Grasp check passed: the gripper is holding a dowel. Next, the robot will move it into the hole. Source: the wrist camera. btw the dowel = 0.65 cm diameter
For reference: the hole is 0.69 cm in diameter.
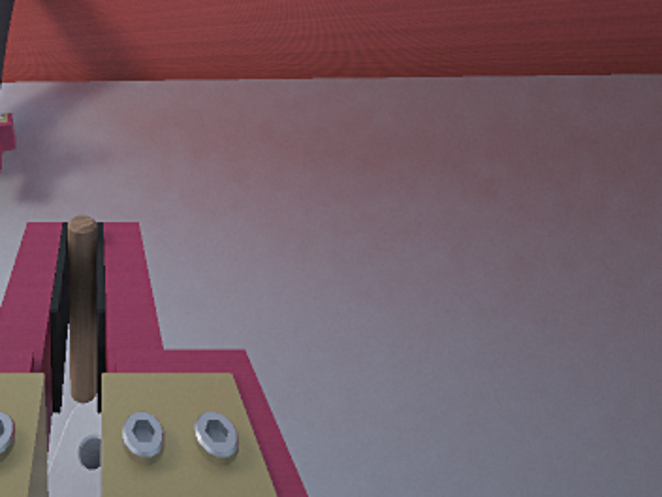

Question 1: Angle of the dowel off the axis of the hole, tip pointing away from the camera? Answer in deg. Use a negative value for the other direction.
-1
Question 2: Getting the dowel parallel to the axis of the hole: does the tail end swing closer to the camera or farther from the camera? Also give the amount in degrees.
closer, 1°
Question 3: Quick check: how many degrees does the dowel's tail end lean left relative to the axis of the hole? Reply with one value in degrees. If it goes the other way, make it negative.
-10
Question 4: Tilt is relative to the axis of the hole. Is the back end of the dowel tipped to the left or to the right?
right
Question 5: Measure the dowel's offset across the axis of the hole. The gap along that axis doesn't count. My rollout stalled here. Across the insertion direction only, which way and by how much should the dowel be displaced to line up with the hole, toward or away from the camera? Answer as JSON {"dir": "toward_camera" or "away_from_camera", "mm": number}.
{"dir": "toward_camera", "mm": 1.0}
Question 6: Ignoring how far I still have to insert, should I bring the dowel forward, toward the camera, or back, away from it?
I should bring it forward.
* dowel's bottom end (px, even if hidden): [83, 392]
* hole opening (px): [93, 451]
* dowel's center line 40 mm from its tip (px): [82, 245]
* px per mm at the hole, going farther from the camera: 4.5
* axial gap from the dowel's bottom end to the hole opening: 18.3 mm
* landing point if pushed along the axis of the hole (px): [95, 446]
